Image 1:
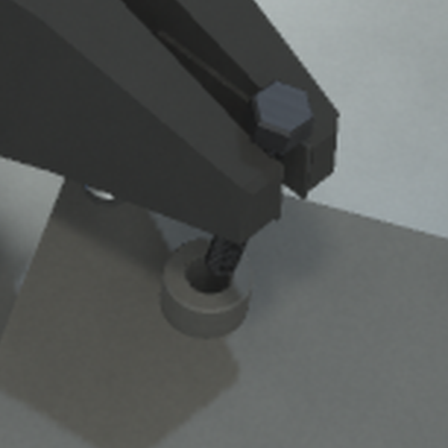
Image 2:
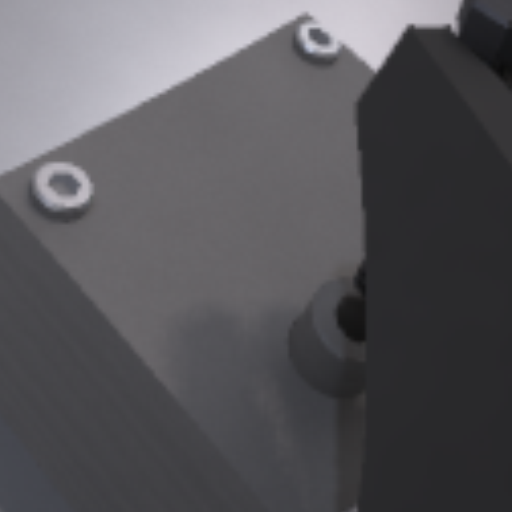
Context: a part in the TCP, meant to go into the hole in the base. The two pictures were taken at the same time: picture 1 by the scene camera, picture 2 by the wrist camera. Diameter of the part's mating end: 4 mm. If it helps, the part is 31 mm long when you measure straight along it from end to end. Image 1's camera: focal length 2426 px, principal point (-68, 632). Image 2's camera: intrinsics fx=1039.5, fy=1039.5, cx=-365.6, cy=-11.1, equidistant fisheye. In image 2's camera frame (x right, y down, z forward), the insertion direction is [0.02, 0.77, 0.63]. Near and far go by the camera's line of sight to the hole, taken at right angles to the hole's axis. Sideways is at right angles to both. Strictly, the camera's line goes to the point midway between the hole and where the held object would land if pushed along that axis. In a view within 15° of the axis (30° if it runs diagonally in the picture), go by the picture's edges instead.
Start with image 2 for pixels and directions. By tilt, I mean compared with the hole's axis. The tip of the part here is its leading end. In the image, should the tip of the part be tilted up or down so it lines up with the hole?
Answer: up
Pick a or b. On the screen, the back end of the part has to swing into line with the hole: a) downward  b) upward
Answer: a
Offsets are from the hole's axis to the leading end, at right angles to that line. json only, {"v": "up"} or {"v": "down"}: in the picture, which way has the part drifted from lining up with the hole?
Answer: {"v": "up"}
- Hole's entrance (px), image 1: (208, 273)
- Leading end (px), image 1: (221, 262)
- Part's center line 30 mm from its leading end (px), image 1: (280, 113)
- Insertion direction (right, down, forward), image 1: [0.01, 0.44, 0.90]
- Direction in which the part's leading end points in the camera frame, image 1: [-0.10, 0.38, 0.92]
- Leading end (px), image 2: (370, 287)
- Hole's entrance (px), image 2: (360, 319)
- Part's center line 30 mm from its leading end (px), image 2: (499, 15)
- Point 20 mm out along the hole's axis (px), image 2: (464, 178)
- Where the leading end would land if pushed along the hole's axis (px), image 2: (353, 308)
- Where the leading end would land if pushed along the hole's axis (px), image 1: (218, 279)
